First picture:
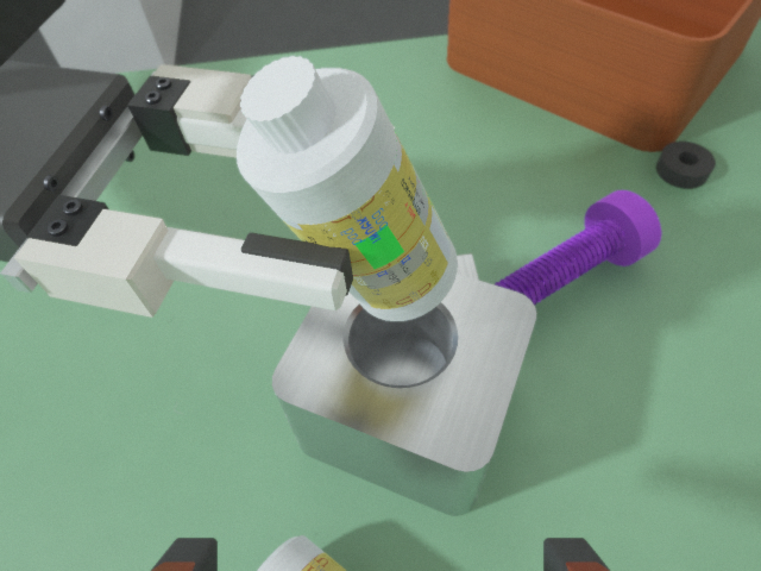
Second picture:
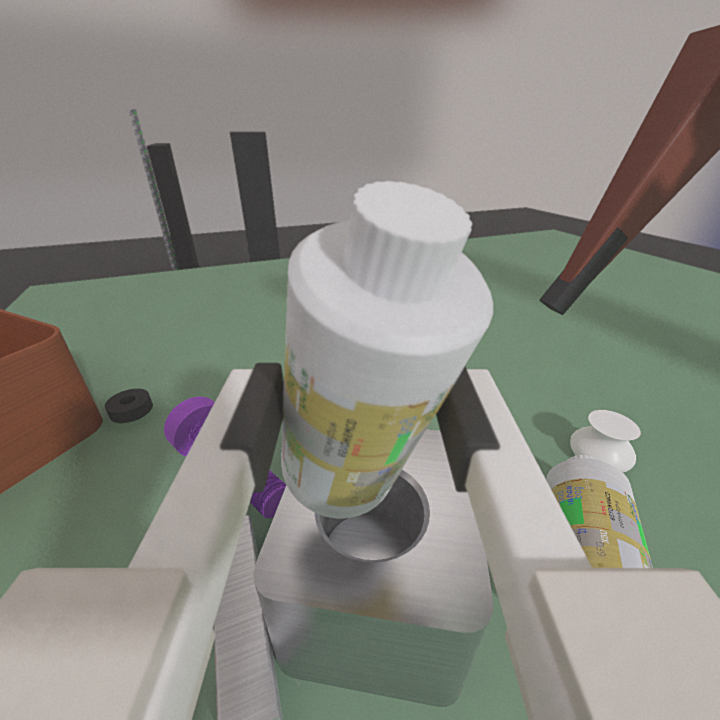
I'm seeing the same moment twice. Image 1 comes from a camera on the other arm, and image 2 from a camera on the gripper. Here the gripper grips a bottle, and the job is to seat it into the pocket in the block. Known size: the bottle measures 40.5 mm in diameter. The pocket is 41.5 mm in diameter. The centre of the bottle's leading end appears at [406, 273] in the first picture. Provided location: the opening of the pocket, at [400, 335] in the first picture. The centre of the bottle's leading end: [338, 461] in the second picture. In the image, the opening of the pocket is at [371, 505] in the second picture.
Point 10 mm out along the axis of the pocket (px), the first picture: [399, 322]
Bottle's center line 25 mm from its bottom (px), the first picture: [382, 239]
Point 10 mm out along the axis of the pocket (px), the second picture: [372, 488]
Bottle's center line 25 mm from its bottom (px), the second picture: [349, 425]
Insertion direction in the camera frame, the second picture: [0.00, 0.85, 0.53]
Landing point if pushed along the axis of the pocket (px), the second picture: [340, 506]
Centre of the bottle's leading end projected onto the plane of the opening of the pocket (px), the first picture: [406, 309]
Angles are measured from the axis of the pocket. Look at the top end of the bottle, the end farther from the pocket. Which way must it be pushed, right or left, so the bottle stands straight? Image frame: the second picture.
Left
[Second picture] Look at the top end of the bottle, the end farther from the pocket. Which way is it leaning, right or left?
Right
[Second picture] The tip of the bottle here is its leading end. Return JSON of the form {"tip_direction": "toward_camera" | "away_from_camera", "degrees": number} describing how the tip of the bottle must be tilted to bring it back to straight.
{"tip_direction": "toward_camera", "degrees": 16.9}
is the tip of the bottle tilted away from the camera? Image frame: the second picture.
yes
